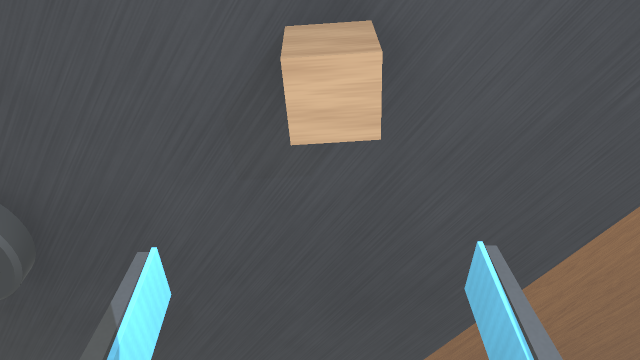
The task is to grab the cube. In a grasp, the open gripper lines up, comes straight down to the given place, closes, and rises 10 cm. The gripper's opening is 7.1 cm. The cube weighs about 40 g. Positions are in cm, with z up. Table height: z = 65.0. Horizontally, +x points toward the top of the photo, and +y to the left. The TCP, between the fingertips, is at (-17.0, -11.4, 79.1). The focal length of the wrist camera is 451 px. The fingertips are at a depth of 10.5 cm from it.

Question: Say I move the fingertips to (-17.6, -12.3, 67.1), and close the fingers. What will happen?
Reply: It's held firmly, and lifts cleanly.
